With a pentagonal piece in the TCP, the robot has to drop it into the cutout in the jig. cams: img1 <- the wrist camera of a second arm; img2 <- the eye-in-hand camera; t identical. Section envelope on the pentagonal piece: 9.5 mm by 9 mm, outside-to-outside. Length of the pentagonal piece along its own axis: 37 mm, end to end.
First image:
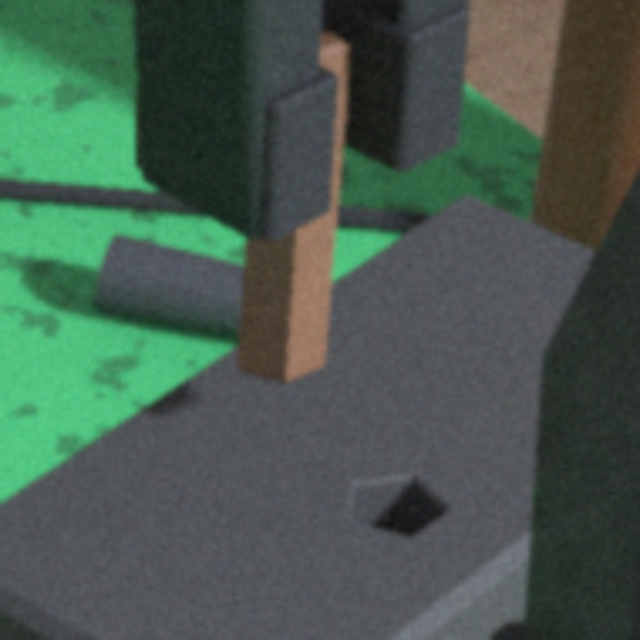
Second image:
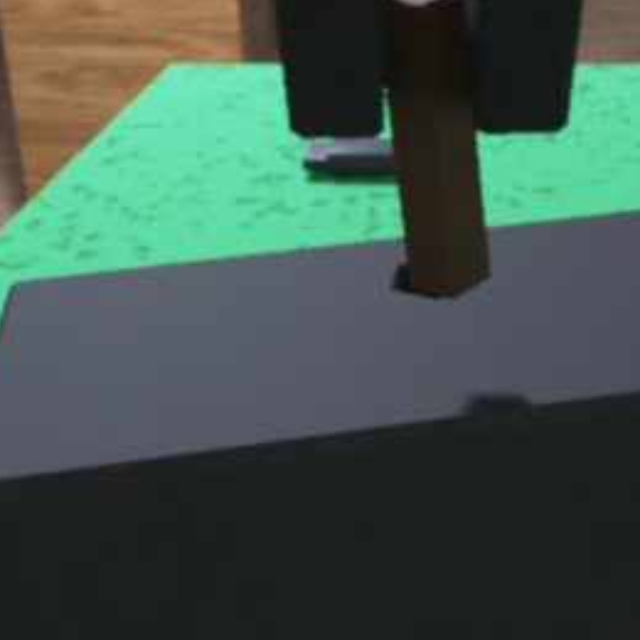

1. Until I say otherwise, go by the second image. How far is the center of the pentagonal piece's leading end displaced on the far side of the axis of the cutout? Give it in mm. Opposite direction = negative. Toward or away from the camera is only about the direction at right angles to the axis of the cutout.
-17.4
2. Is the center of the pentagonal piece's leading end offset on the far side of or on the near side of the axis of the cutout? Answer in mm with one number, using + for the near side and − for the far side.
17.4
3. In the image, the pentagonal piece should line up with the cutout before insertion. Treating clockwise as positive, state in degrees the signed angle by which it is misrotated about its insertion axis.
+7°
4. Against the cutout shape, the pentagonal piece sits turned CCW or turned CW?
CW
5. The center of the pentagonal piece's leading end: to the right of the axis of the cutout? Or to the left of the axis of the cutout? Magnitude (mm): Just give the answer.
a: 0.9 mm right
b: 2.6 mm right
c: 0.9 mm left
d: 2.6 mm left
b
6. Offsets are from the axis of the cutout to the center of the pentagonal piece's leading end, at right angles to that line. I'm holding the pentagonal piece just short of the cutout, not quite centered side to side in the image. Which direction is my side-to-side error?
Rightward.
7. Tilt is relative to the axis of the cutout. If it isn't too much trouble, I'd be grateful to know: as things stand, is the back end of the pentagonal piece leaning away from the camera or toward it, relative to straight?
Toward
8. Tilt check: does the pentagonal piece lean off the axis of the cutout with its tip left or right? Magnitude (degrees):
Right, 4°
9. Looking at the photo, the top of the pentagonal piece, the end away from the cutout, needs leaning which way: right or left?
right
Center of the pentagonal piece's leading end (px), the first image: [278, 365]
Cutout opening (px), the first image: [395, 504]
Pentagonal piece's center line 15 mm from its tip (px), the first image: [287, 236]
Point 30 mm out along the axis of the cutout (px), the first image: [428, 263]
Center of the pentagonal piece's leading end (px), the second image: [449, 278]
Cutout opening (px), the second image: [429, 278]
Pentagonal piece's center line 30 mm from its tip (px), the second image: [423, 47]
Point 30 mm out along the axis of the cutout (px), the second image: [421, 67]
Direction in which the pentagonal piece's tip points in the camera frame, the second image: [0.12, 0.91, 0.41]
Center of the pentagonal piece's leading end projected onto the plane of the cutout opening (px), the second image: [451, 347]
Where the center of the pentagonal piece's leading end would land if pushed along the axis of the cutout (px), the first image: [271, 436]
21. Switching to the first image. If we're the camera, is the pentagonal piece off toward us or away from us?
away from us
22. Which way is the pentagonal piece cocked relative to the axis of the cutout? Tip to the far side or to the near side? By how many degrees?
Near side, 7°
